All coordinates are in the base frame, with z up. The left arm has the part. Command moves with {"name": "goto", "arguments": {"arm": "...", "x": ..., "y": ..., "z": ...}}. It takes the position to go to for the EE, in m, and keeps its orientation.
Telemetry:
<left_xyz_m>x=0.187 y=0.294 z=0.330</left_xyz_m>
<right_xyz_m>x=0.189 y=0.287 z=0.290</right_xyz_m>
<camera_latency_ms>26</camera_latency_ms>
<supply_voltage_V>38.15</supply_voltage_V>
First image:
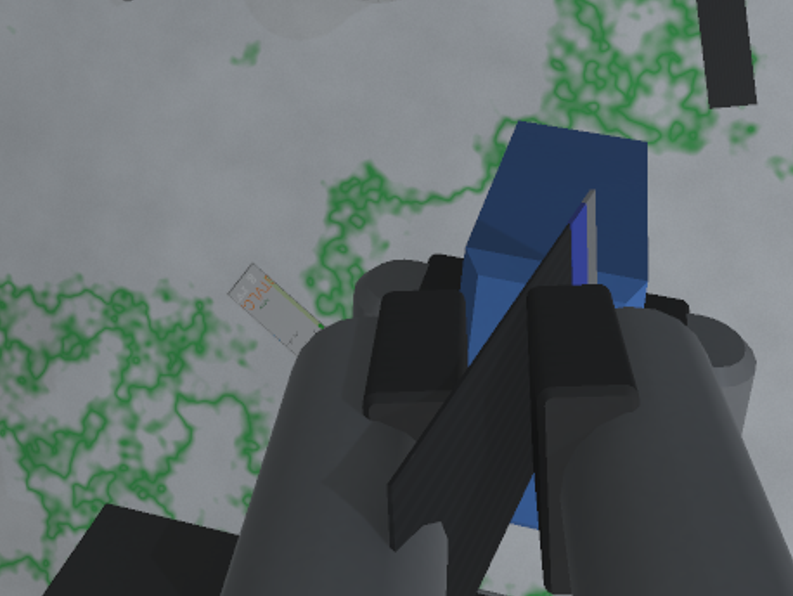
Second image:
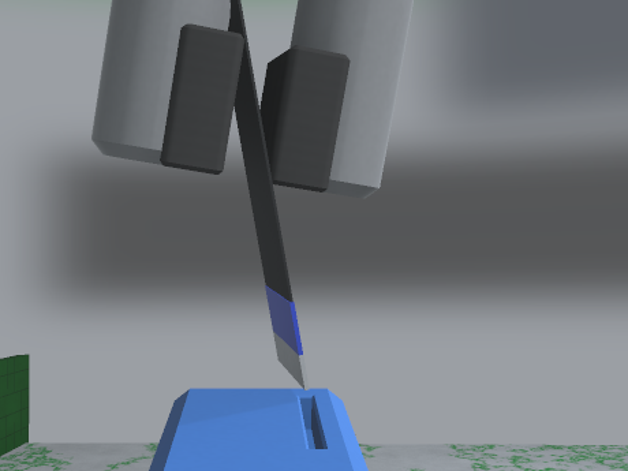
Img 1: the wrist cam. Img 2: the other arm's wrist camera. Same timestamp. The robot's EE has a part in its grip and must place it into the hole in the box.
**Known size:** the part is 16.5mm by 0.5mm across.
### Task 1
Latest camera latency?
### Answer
26 ms
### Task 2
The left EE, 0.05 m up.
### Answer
{"name": "goto", "arguments": {"arm": "left", "x": 0.187, "y": 0.294, "z": 0.380}}
